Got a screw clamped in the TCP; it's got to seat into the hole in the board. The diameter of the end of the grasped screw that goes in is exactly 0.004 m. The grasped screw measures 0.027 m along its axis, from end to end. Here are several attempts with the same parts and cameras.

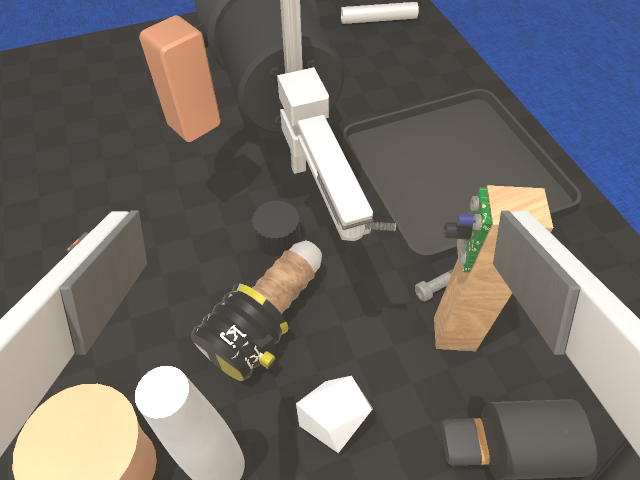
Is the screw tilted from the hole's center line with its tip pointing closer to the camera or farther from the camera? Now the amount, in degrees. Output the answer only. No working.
0 degrees
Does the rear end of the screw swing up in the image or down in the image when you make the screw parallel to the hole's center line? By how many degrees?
0 degrees
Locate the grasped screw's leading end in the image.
(395, 227)
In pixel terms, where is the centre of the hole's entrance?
(445, 229)

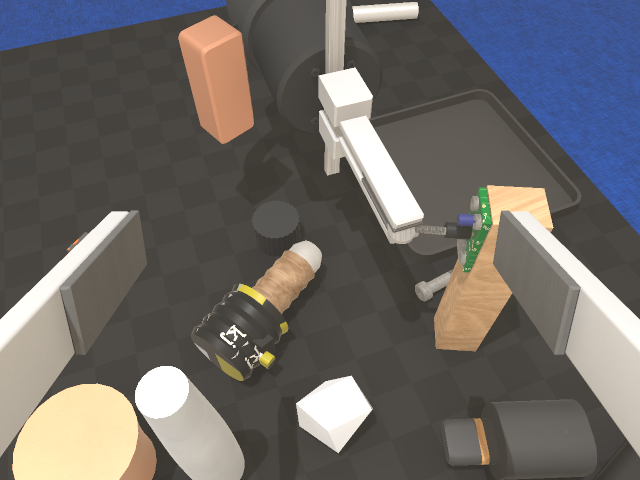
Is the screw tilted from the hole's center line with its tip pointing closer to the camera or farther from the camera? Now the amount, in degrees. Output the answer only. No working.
2 degrees farther
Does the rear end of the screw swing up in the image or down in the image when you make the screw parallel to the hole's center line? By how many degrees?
2 degrees down
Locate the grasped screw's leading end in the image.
(445, 231)
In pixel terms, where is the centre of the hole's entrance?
(445, 229)

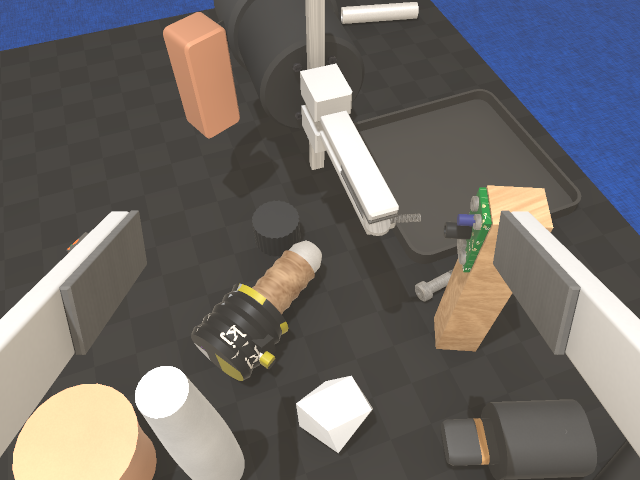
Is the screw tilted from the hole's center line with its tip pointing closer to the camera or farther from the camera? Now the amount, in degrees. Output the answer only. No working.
4 degrees farther
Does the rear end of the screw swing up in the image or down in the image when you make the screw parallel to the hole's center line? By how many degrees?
6 degrees up
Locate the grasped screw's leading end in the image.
(419, 217)
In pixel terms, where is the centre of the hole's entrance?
(445, 229)

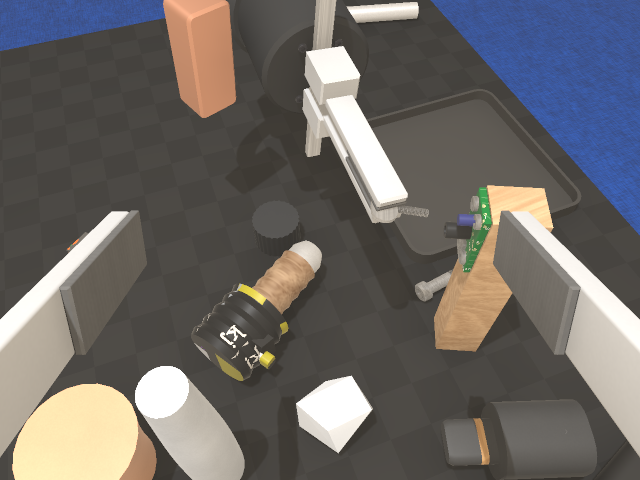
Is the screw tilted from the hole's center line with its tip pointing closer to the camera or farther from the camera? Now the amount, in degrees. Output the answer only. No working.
7 degrees farther
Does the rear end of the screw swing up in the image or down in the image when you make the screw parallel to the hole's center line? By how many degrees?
5 degrees down
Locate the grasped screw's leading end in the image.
(427, 213)
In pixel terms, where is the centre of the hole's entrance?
(445, 229)

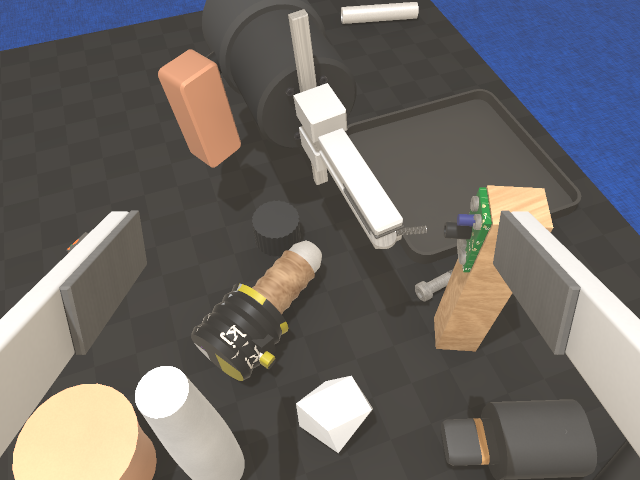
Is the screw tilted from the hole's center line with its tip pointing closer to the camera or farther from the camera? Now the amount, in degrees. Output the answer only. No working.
4 degrees closer
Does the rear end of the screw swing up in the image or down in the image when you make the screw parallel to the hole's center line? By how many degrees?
8 degrees up
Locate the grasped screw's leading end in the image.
(426, 229)
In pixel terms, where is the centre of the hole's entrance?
(445, 229)

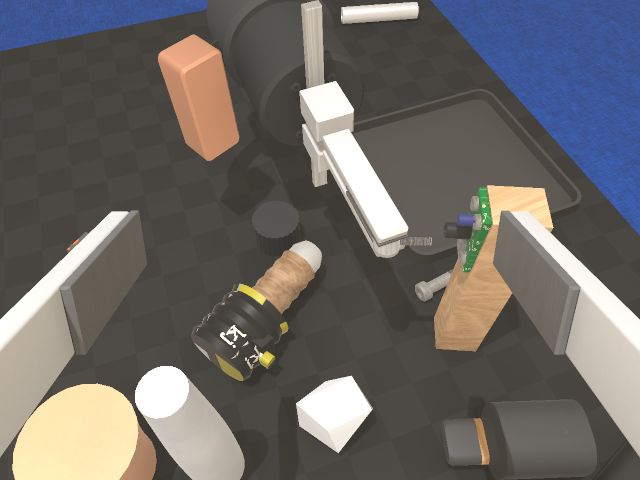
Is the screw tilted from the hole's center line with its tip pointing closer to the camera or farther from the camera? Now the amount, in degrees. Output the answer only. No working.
0 degrees
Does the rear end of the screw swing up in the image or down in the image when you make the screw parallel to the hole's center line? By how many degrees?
3 degrees up
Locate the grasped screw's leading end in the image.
(431, 241)
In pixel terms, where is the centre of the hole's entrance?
(445, 229)

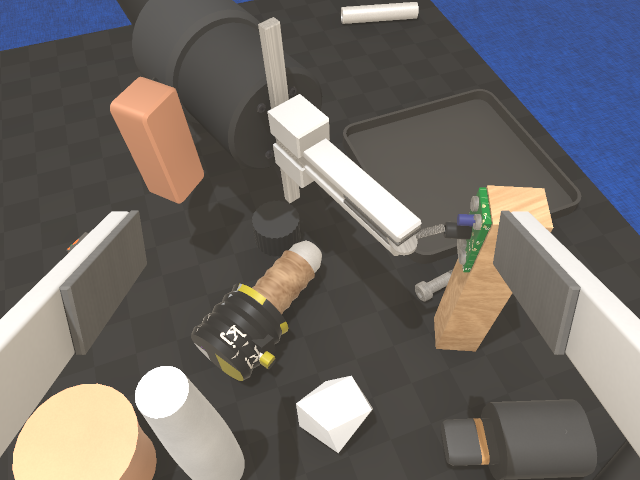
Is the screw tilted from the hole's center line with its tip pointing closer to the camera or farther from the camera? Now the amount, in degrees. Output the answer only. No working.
10 degrees farther
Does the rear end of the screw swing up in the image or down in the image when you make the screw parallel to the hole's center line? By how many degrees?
17 degrees up
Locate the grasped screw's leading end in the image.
(443, 227)
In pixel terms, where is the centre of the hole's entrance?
(445, 229)

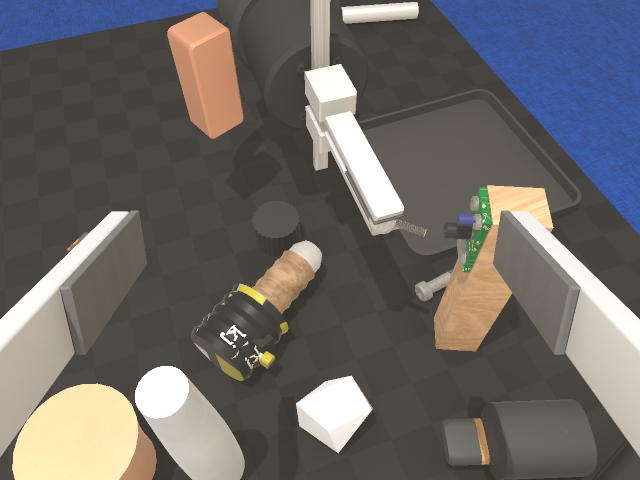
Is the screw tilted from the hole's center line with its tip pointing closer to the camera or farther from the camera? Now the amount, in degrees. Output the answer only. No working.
13 degrees closer
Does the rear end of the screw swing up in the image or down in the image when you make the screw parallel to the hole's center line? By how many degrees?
17 degrees down
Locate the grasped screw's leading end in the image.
(425, 233)
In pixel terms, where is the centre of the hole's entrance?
(445, 229)
